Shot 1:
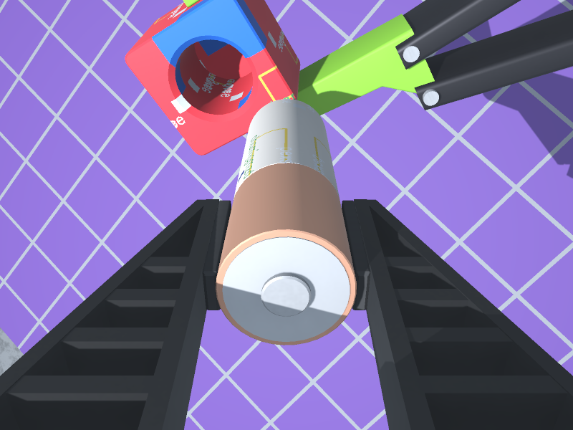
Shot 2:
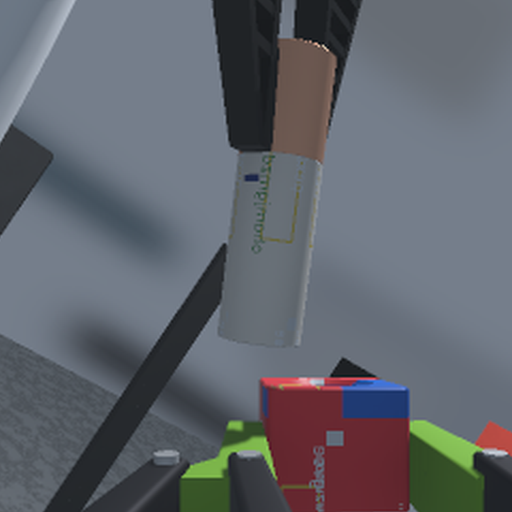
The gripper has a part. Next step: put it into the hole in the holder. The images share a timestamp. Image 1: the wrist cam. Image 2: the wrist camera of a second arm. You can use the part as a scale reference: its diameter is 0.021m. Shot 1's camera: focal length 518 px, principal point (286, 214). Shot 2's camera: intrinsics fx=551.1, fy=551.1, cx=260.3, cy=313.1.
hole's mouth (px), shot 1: (213, 81)
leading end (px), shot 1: (287, 137)
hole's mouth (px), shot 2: (327, 382)
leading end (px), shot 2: (258, 340)
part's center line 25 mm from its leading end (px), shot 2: (270, 241)
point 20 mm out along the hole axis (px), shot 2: (328, 309)
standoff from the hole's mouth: 11.4 mm
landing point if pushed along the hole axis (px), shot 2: (258, 385)
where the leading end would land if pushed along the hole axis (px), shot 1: (289, 118)

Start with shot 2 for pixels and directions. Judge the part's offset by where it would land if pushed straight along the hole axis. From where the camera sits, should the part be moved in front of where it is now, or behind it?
behind

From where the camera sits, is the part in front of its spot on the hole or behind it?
in front

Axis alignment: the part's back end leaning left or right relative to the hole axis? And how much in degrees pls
right, 7.0°

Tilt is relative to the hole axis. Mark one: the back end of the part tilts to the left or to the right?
right

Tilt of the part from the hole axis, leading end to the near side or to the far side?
far side
